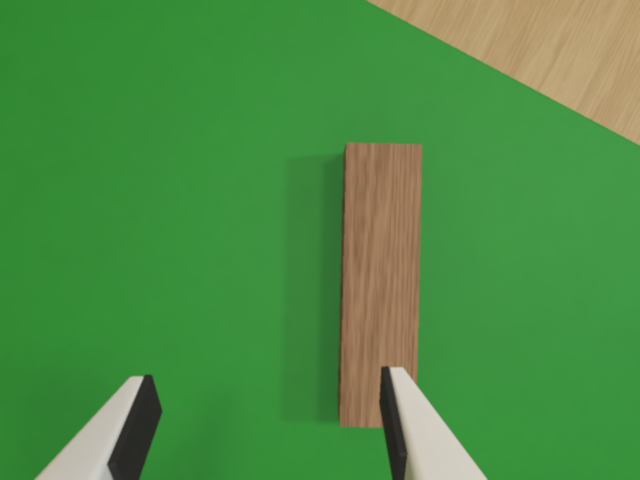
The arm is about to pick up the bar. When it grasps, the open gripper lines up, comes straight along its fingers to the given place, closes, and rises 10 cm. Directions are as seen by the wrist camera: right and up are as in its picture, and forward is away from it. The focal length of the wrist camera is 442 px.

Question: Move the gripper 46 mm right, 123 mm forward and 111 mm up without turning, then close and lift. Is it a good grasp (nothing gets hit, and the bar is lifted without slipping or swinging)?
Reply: No.
